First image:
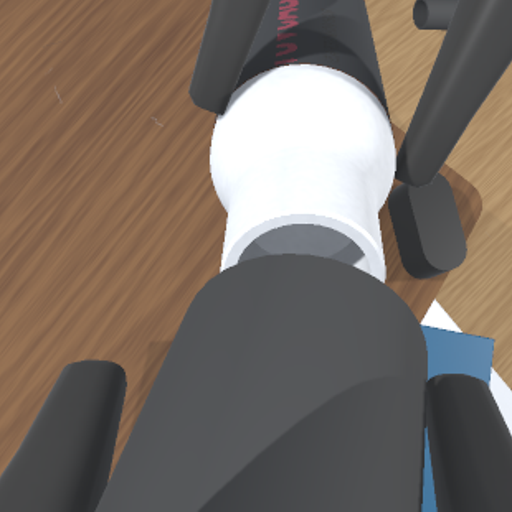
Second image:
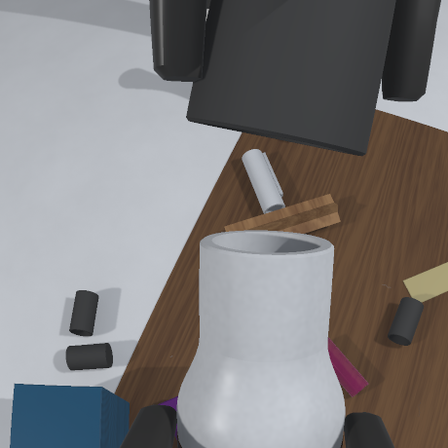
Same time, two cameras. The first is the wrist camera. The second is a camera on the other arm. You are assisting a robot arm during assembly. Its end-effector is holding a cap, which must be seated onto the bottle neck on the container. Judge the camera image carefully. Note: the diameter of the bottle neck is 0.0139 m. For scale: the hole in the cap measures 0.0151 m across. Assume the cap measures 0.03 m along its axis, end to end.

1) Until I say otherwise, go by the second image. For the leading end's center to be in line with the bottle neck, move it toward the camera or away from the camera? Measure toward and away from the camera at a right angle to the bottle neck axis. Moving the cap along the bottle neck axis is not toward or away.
Away

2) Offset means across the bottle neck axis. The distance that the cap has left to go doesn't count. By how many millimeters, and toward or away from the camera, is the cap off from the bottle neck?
1.2 mm toward the camera.

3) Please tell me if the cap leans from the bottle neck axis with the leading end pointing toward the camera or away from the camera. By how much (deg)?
0.8° away

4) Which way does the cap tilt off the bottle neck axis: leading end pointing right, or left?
Left
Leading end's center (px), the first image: (303, 354)
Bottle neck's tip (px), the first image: (302, 278)
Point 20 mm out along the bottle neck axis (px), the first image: (302, 465)
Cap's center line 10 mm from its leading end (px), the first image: (280, 451)
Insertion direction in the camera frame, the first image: [0.01, -0.41, 0.91]
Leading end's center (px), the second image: (275, 137)
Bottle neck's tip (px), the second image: (267, 241)
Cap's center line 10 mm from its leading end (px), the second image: (295, 40)
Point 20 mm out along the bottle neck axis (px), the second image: (274, 46)
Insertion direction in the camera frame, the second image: [-0.04, 0.98, 0.18]
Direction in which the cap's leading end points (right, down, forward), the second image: [-0.20, 0.96, 0.19]
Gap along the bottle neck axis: 10.6 mm
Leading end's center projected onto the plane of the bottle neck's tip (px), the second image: (271, 243)
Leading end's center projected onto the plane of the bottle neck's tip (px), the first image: (303, 267)
